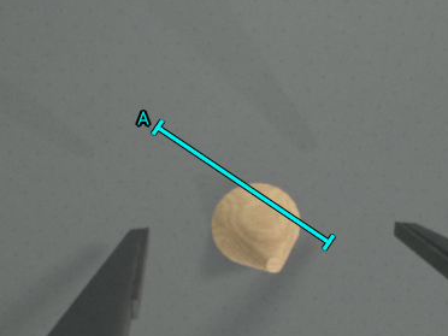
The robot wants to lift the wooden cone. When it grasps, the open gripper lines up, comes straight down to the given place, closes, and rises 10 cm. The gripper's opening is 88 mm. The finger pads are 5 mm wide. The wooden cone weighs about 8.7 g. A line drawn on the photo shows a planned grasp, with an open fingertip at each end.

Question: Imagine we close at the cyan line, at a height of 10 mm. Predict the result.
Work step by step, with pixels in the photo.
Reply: Open fingertips: (157, 127) and (328, 242)
Way in: clear.
The fingers overlap it by 4 mm from their tips.
They only catch its edge, so the first finger pushes it aside.
Answer: A finger catches its edge, and pushes it aside.
